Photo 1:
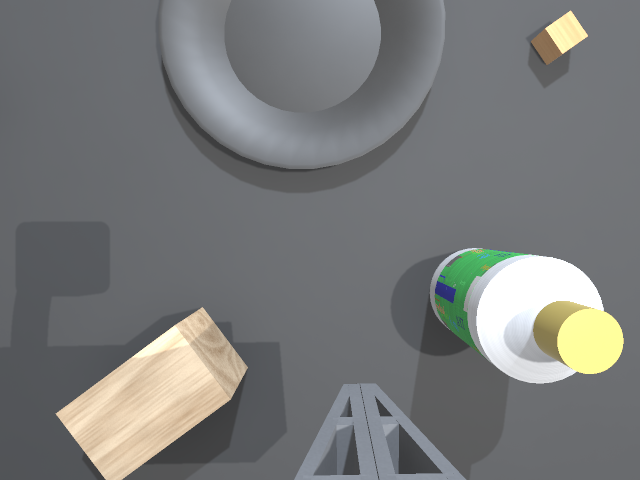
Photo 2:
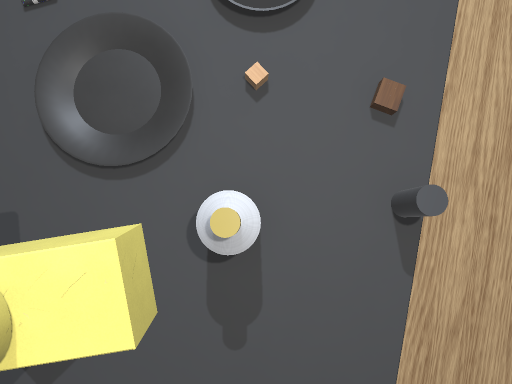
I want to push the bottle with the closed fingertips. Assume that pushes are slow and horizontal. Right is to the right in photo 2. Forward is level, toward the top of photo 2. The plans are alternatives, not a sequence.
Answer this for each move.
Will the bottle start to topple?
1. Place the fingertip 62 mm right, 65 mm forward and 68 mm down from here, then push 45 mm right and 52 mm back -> Yes
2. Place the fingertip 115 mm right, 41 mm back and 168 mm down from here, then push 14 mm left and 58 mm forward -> No
